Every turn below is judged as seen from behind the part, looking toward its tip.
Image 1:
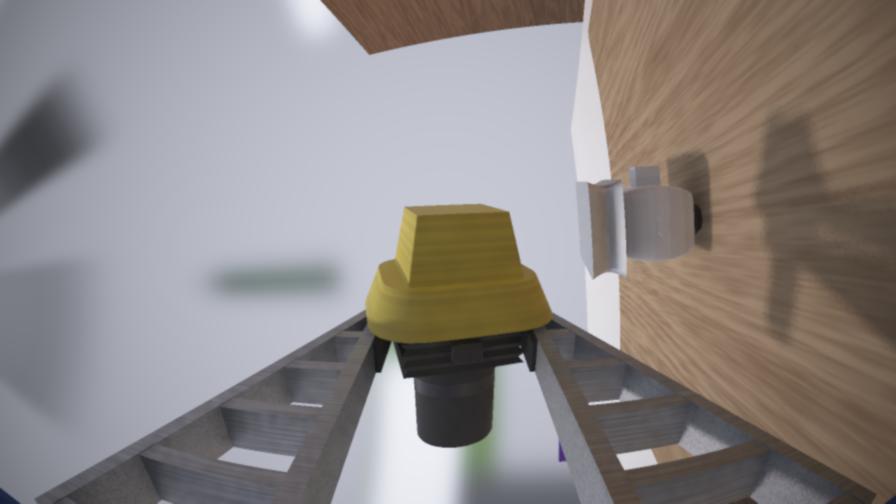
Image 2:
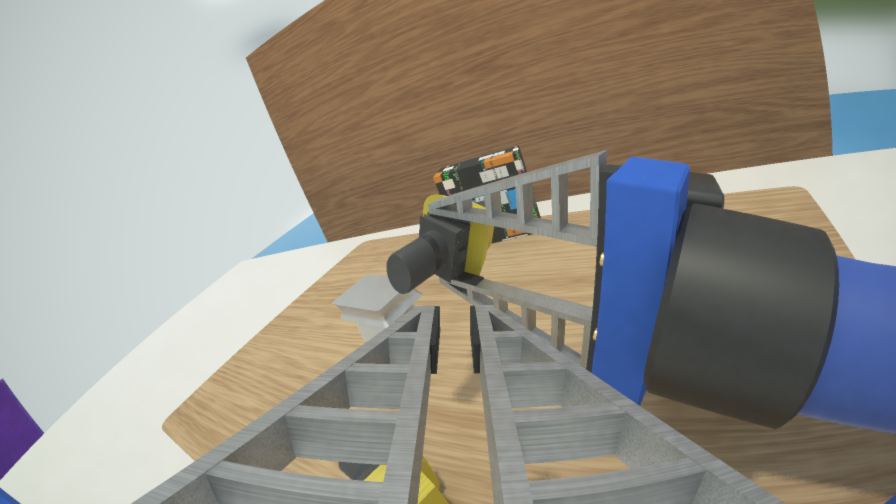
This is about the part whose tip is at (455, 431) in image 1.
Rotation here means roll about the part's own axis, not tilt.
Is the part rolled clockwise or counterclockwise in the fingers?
counterclockwise
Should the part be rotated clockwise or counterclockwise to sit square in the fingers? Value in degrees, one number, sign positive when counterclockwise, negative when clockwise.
-15
